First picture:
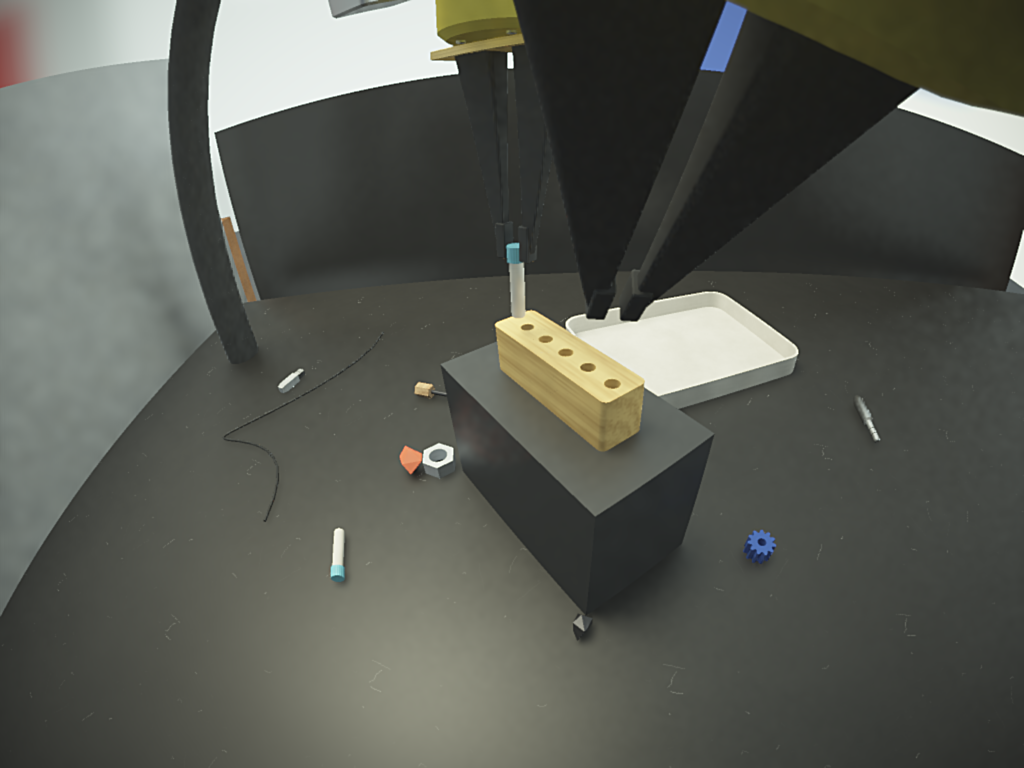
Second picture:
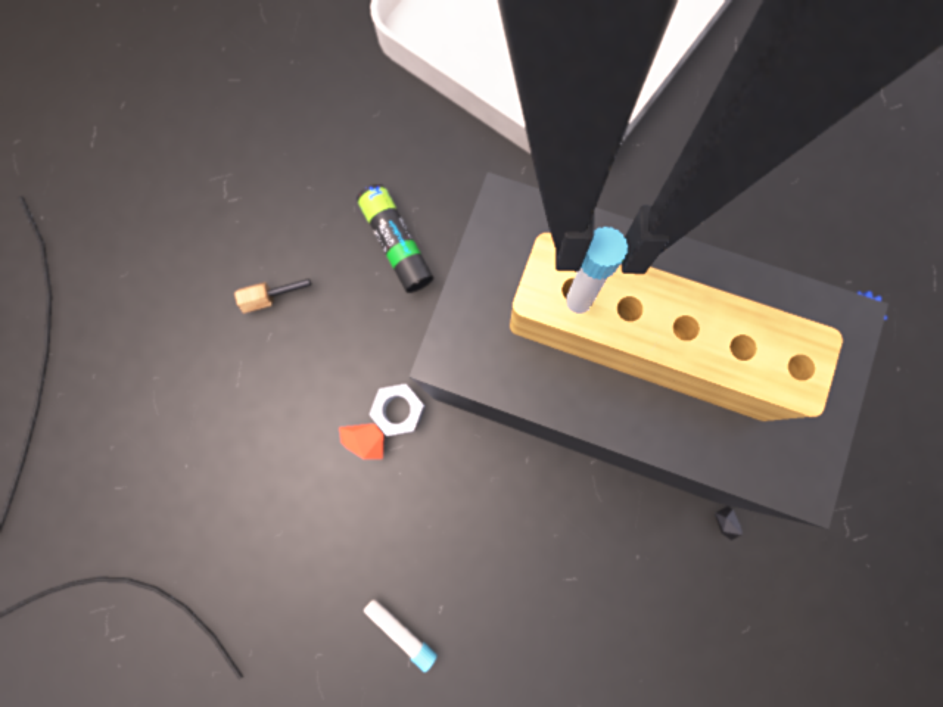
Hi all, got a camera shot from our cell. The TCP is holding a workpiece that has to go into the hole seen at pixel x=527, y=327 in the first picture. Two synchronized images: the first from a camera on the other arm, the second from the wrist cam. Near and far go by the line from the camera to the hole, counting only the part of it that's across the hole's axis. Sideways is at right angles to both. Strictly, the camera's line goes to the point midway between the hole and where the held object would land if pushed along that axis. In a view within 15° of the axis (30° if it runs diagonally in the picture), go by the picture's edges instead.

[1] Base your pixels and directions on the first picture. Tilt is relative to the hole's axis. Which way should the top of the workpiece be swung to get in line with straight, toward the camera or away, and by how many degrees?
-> Toward the camera, 3°
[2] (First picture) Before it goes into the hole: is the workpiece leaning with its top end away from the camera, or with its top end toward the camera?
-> away
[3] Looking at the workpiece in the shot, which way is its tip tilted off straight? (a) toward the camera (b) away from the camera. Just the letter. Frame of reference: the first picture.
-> a
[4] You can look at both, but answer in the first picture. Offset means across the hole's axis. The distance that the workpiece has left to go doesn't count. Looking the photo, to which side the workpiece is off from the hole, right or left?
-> Left
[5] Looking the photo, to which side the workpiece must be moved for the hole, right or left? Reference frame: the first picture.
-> Right
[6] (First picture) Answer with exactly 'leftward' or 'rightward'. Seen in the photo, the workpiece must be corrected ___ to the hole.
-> rightward
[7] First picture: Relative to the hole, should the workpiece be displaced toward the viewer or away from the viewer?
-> Away from the viewer
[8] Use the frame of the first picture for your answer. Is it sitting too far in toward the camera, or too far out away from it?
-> Too far in toward the camera
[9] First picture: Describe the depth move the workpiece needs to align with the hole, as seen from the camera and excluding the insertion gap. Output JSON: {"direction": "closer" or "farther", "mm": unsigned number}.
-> {"direction": "farther", "mm": 5.3}
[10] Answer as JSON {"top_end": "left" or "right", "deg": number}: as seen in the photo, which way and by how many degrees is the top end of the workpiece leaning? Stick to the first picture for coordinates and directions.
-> {"top_end": "right", "deg": 2}
